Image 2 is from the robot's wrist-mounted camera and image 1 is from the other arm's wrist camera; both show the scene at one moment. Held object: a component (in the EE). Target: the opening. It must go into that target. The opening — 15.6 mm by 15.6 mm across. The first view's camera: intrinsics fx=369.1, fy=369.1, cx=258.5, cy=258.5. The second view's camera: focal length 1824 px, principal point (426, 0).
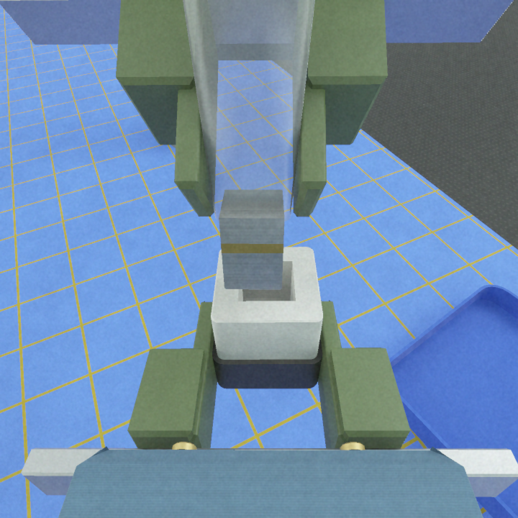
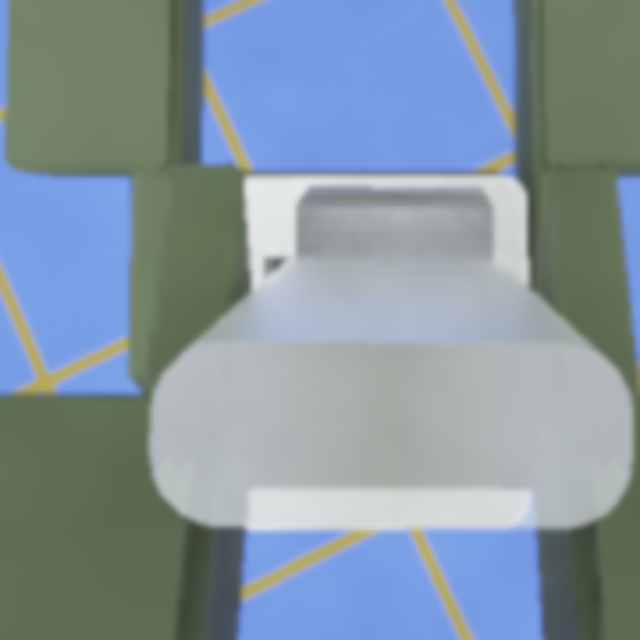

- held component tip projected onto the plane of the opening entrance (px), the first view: (255, 297)
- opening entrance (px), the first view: (266, 280)
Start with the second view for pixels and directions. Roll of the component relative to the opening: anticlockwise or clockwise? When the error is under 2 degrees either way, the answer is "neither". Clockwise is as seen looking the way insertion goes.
neither
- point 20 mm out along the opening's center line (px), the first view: (266, 223)
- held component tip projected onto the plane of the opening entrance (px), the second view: (392, 271)
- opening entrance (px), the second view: (354, 350)
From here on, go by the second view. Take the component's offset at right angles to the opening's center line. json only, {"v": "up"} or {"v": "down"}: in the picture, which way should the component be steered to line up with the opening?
{"v": "down"}
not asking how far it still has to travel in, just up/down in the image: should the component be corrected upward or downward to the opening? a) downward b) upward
a
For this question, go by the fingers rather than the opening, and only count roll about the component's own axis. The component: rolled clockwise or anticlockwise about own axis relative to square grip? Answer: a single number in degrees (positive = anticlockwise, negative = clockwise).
0
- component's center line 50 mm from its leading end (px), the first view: (249, 45)
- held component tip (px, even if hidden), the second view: (393, 271)
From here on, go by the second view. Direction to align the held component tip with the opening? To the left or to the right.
left
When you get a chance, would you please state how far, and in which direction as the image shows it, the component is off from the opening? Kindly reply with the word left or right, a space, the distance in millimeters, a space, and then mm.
right 3.2 mm
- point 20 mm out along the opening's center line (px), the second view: (352, 361)
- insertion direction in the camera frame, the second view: [-0.03, 0.15, 0.99]
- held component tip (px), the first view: (253, 272)
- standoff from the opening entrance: 9.6 mm
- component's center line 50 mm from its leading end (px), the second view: (392, 386)
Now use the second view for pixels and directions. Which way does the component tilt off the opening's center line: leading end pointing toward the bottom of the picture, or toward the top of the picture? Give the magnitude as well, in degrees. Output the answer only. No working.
up, 7 degrees
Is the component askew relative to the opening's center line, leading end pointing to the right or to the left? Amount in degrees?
right, 1 degree
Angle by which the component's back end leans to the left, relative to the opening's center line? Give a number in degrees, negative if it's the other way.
+1
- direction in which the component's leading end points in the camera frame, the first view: [0.01, 0.81, 0.59]
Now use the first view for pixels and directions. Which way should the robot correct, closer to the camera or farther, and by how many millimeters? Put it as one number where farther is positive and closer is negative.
+6.4 mm
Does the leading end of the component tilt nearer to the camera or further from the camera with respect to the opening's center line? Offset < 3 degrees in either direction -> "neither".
nearer
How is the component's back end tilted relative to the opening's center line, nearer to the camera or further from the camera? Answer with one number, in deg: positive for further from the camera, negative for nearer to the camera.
+7
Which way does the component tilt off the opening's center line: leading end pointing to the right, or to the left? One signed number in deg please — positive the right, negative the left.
-1
